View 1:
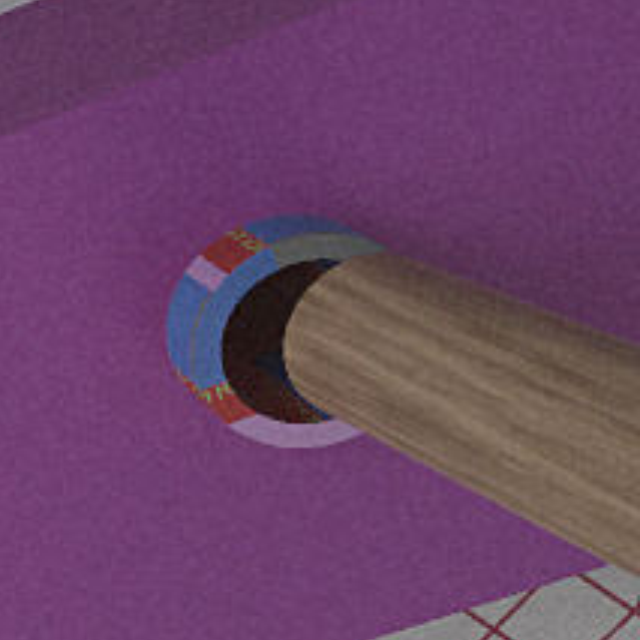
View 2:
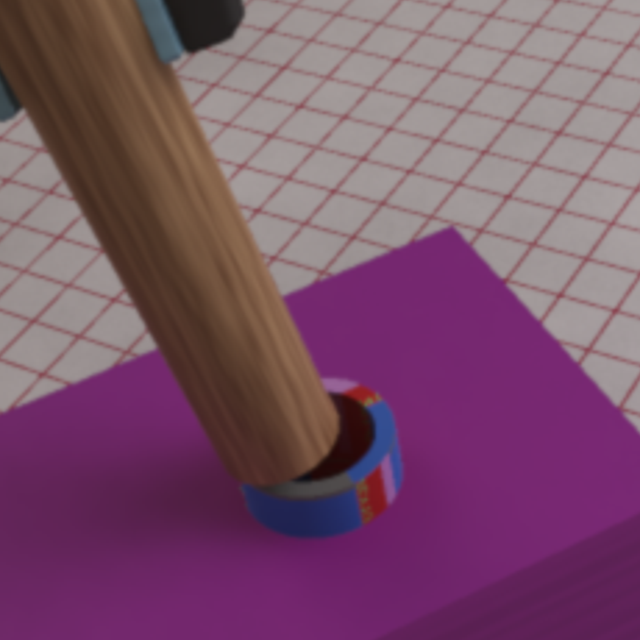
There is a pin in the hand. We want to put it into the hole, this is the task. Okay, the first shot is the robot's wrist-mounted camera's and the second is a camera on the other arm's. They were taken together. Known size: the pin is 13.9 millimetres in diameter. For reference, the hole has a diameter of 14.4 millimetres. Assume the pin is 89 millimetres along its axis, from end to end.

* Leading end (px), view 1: (367, 335)
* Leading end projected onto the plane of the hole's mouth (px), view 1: (360, 330)
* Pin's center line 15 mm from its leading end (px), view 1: (488, 390)
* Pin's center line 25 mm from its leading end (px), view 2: (195, 274)
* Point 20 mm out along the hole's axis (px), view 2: (283, 301)
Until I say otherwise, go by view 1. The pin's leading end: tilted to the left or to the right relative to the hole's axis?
Left
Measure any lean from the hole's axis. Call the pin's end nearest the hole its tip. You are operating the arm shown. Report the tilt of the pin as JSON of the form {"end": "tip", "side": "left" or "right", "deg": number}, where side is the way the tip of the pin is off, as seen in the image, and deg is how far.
{"end": "tip", "side": "left", "deg": 10}
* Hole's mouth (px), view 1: (312, 342)
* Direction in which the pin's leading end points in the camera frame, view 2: [0.28, 0.65, 0.71]
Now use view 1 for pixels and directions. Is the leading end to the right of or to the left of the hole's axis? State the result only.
Right
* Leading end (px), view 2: (279, 438)
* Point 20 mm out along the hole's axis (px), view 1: (419, 418)
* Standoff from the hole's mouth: 1.4 mm
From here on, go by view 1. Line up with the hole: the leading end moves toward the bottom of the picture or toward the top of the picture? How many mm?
1.2 mm down
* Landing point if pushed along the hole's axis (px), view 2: (281, 446)
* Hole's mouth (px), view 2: (312, 435)
